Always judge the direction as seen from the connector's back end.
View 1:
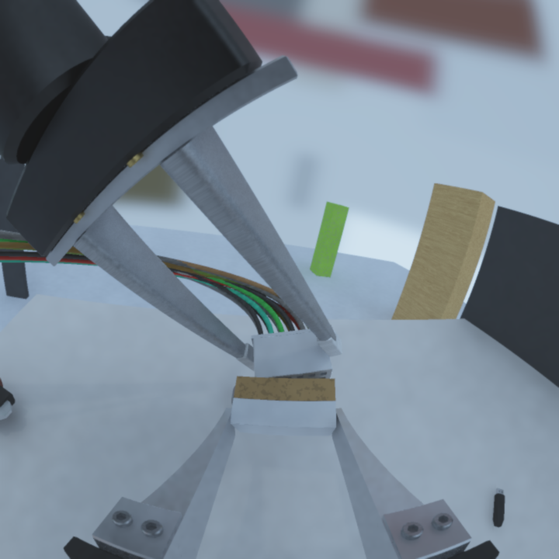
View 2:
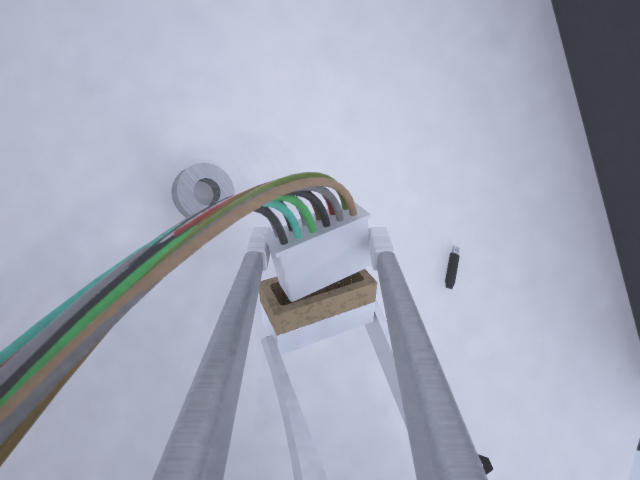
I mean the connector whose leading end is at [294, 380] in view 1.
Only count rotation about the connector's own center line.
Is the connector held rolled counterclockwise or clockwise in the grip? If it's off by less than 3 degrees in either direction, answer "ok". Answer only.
counterclockwise
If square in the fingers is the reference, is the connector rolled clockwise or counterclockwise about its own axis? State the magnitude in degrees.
26 degrees counterclockwise
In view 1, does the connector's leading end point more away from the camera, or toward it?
toward
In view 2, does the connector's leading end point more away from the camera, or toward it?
away
